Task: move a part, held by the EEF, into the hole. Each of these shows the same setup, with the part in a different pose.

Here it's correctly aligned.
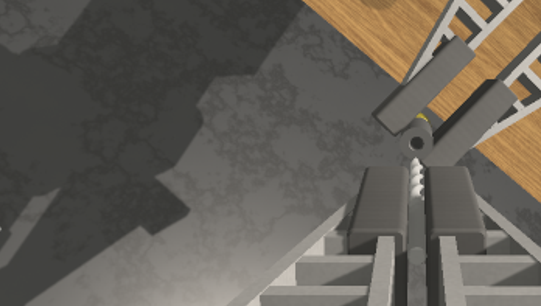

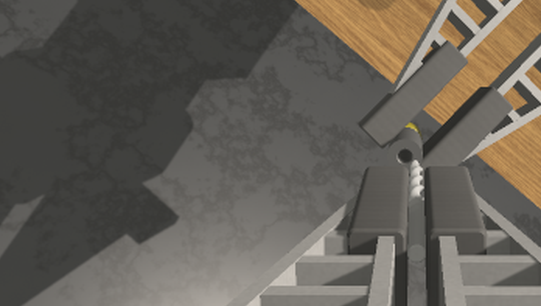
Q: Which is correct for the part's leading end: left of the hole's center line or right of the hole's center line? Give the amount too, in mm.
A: right, 3.2 mm
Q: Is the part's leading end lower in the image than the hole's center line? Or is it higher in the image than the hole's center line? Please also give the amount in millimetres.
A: higher, 0.2 mm

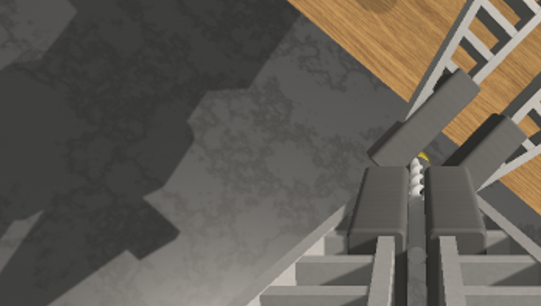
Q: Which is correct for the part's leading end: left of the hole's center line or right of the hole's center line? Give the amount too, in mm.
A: right, 0.2 mm
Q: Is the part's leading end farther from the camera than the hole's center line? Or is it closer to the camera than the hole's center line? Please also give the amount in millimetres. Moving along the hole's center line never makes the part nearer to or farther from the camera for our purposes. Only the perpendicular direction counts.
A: closer, 7.8 mm

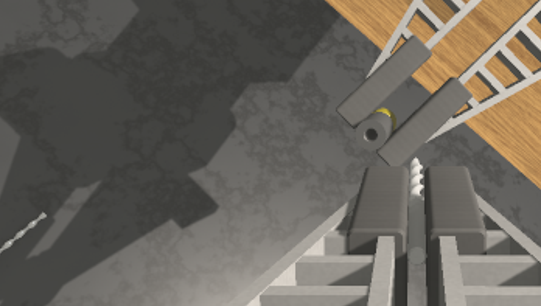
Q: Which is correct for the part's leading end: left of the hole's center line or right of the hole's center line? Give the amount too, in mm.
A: right, 18.4 mm
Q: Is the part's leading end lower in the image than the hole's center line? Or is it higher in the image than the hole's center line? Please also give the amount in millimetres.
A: lower, 0.7 mm
